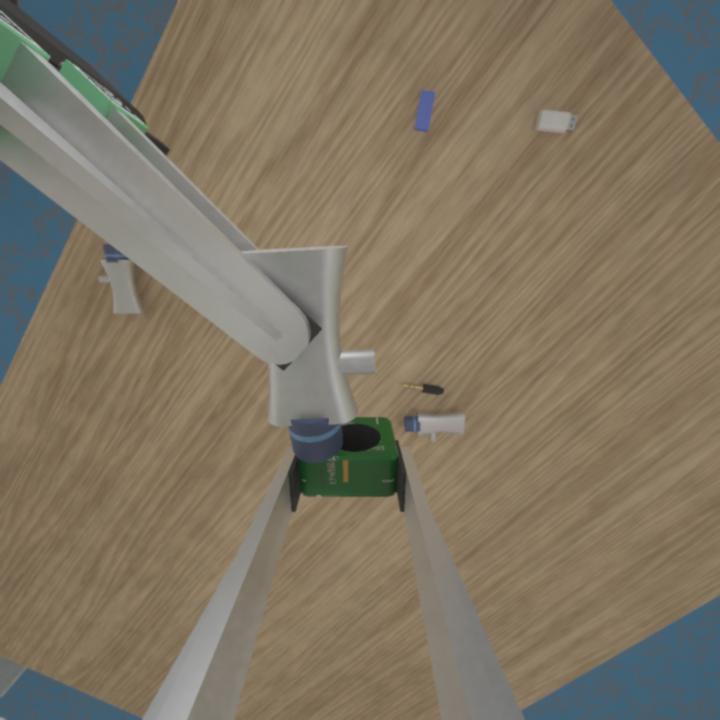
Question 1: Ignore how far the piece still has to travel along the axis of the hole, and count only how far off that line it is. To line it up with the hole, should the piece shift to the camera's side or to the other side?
the other side
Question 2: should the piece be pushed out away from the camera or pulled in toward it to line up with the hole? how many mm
pushed out away from the camera, 9.0 mm
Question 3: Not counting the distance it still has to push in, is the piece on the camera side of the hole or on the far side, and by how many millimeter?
On the camera side, 9.0 mm.
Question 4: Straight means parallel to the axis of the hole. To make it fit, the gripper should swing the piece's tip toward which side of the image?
Left
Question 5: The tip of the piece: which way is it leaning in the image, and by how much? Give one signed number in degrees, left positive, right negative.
-3.7°
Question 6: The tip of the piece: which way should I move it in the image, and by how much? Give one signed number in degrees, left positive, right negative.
3.7°
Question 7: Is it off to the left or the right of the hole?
left
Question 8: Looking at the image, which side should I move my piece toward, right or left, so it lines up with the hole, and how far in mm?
Right, 17.6 mm
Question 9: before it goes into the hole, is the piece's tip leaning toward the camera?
no
